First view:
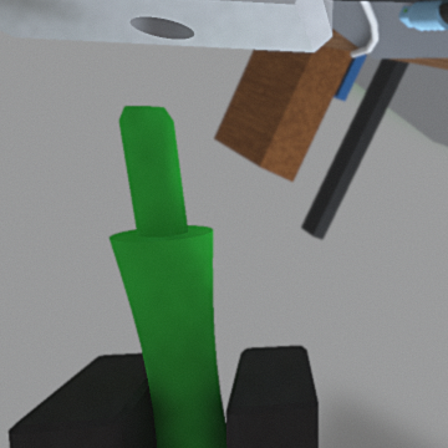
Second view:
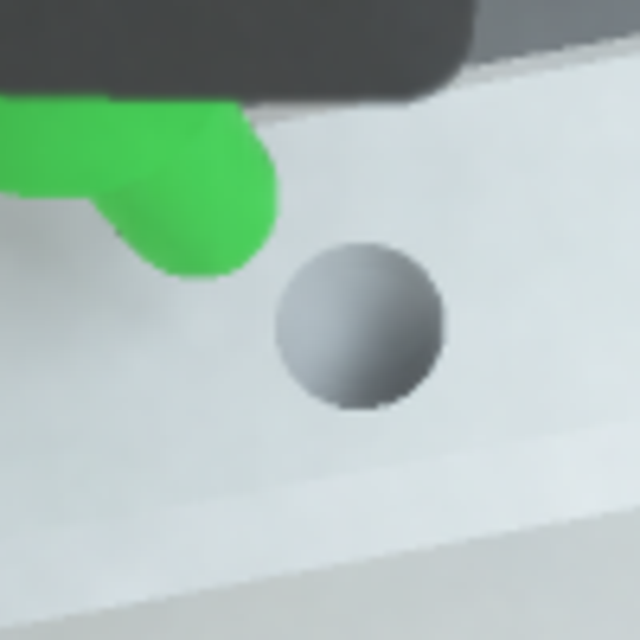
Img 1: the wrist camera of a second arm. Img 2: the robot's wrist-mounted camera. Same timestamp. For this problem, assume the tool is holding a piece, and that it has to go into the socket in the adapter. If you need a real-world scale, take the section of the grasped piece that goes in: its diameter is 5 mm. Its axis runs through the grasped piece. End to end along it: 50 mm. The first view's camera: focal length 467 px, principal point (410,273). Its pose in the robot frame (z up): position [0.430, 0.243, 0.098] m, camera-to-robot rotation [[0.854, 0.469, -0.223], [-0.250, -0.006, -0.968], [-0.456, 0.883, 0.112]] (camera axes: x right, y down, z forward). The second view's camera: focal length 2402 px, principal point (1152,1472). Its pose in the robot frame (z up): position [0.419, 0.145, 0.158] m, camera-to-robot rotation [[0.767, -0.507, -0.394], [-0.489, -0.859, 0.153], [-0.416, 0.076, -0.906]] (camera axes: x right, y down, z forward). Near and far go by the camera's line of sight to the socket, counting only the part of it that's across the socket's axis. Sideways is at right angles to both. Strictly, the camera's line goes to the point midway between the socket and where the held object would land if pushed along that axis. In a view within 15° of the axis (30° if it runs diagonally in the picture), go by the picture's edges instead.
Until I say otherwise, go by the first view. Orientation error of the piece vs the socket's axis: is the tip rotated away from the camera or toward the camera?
toward
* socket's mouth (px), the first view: (163,28)
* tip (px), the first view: (144,107)
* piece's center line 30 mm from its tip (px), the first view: (183,372)
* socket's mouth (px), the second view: (360,326)
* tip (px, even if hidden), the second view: (208,210)
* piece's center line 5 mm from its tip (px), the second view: (150,135)
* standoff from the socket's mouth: 7.7 mm
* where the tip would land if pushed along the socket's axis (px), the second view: (297,339)
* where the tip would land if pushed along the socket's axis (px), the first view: (141,27)
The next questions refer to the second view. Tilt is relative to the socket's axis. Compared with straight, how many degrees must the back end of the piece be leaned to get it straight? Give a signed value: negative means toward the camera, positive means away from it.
+8.3°
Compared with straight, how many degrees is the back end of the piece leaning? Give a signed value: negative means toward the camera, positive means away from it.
-8.3°
